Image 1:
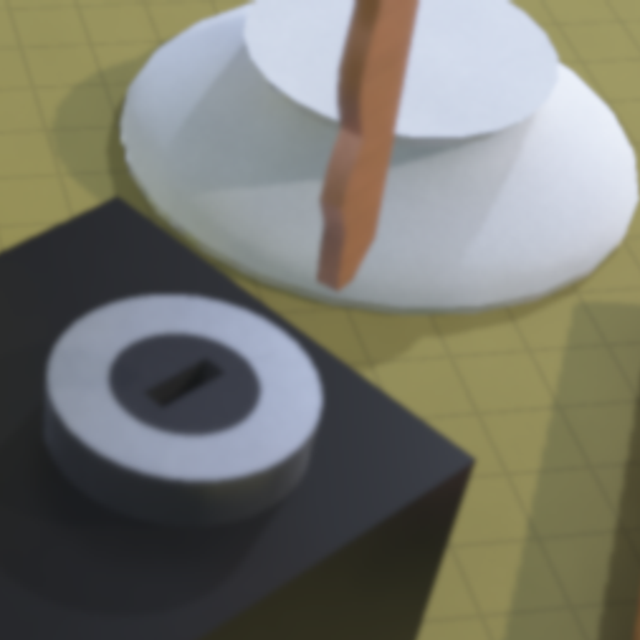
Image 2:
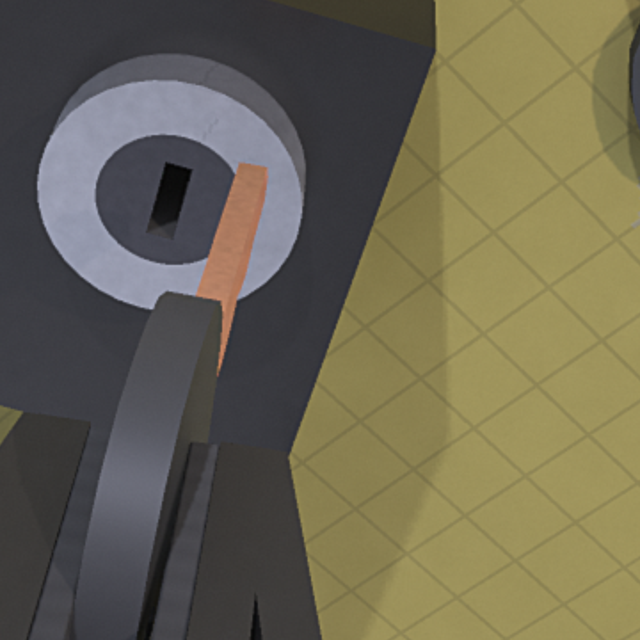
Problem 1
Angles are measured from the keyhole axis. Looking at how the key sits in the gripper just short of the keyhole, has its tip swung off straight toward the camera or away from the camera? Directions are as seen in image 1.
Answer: Its tip has swung 2° toward the camera.
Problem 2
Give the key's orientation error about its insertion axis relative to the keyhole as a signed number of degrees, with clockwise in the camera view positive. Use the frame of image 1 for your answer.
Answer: -8°
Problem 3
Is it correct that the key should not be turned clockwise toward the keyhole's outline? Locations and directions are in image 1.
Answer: No
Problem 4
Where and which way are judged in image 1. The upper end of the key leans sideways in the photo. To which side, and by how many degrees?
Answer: Left, 2°
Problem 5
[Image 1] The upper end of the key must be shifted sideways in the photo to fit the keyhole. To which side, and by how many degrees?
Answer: Right, 2°
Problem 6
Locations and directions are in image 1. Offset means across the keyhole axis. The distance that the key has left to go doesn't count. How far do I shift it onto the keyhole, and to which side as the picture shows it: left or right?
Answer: 10.7 mm to the left
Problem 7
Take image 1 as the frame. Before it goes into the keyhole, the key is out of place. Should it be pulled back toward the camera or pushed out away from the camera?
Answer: Pulled back
